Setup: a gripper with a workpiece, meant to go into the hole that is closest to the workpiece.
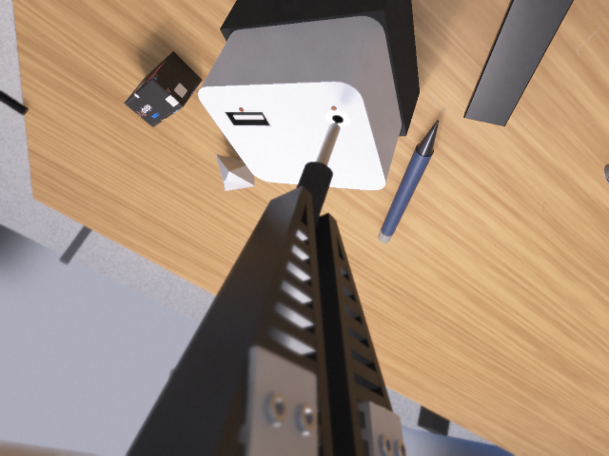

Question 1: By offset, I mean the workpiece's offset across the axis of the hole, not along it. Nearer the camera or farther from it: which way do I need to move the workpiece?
Farther from it.
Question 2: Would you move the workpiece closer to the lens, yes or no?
No
